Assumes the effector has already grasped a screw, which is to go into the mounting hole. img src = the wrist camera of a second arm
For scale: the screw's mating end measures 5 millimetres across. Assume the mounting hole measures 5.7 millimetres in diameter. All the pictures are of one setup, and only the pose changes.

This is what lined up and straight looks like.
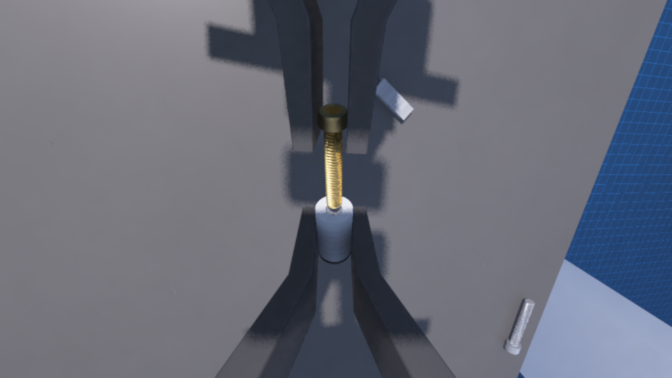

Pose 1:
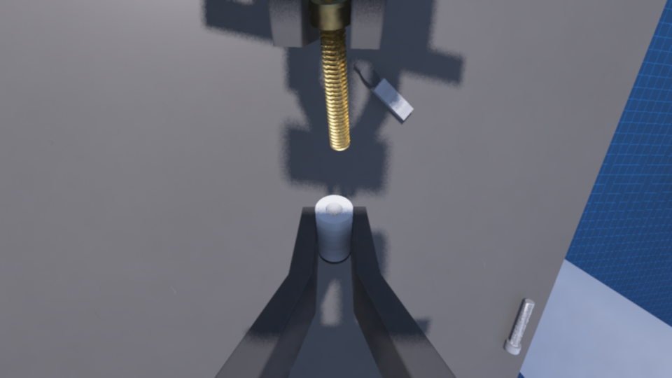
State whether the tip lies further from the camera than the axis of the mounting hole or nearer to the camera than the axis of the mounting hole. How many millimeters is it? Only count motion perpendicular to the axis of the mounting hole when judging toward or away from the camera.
4 mm nearer
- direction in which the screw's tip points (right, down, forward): [0.06, 0.64, 0.77]

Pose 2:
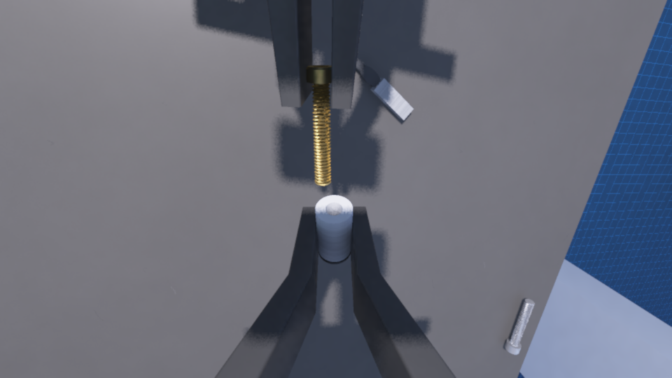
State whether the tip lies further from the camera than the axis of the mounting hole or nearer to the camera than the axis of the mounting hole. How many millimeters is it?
2 mm further
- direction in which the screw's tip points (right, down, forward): [0.00, 0.89, 0.45]

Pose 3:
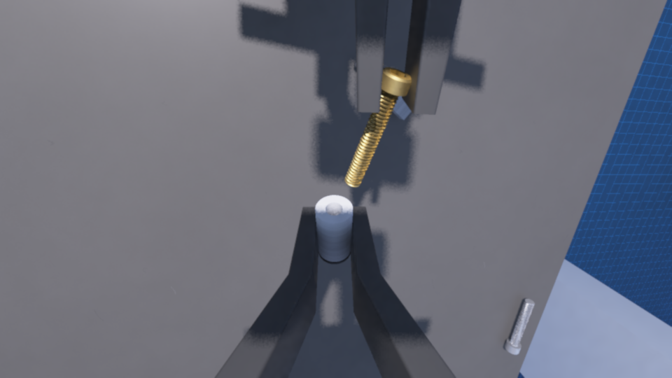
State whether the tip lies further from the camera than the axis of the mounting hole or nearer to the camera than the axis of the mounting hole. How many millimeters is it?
0 mm
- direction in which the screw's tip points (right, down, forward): [-0.29, 0.75, 0.60]

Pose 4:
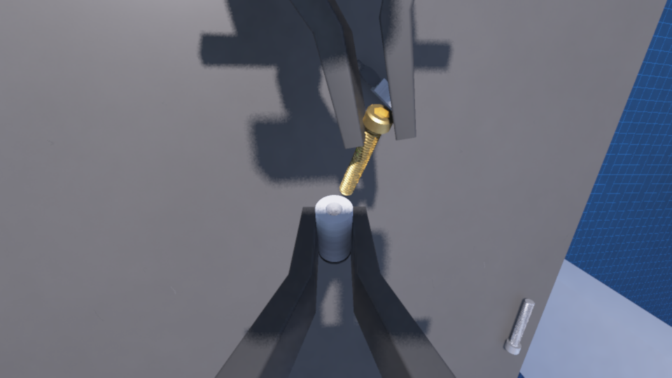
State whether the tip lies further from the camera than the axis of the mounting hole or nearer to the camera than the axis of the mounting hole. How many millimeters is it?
8 mm further
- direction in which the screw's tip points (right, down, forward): [-0.25, 0.60, 0.76]

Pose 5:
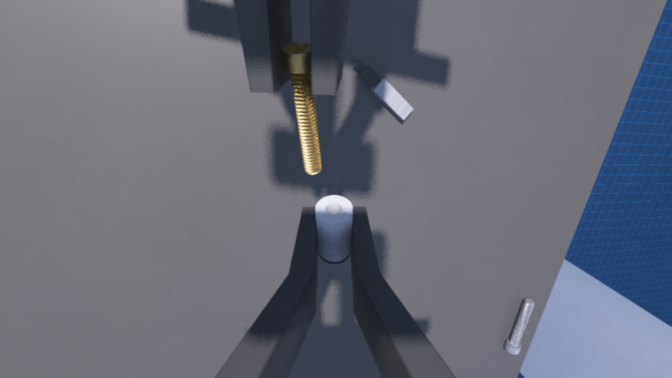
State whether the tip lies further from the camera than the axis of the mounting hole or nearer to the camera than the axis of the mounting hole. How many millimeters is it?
0 mm
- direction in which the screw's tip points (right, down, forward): [0.04, 0.72, 0.69]

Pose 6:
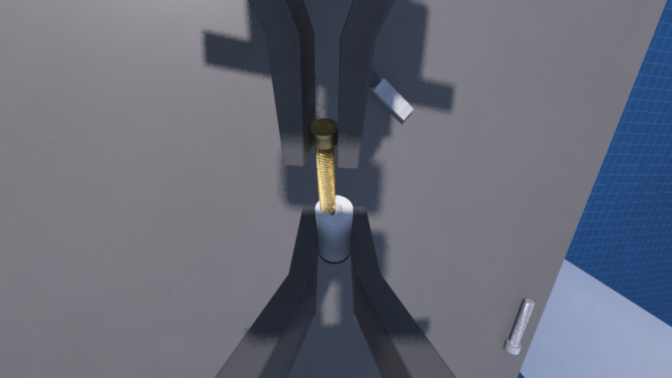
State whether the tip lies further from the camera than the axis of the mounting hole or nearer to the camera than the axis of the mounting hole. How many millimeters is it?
0 mm
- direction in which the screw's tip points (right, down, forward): [0.00, 0.63, 0.77]

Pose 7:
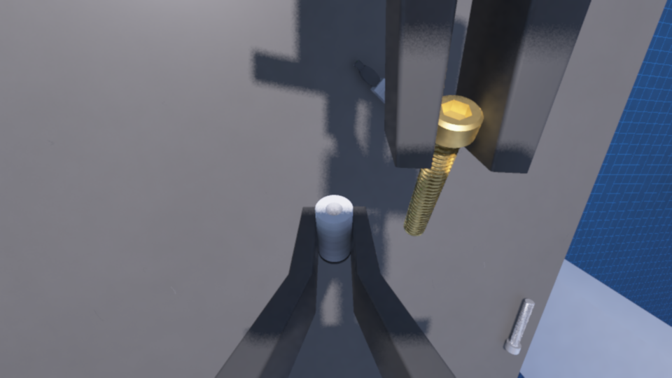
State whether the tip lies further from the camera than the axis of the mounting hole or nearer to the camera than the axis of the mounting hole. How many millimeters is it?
20 mm nearer
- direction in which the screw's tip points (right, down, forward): [0.02, 0.60, 0.80]
